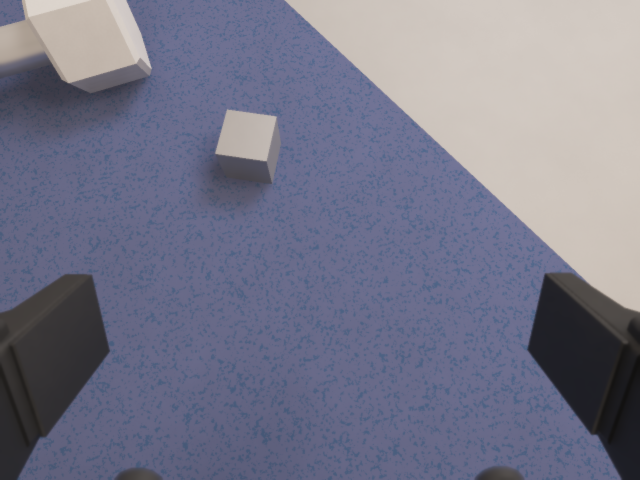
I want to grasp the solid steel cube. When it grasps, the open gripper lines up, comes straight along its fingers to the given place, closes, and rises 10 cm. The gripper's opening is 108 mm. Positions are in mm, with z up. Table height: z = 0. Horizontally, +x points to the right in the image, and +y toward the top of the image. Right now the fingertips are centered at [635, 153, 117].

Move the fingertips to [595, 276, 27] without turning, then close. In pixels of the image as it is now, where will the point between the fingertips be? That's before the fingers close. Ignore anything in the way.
[246, 109]

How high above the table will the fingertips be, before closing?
27 mm

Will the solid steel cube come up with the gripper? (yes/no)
yes

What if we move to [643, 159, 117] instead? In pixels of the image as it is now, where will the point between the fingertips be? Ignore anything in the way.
[353, 289]

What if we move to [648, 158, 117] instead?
[370, 292]

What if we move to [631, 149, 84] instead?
[307, 340]

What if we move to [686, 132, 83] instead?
[482, 395]

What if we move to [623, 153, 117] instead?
[271, 312]

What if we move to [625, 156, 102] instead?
[284, 309]
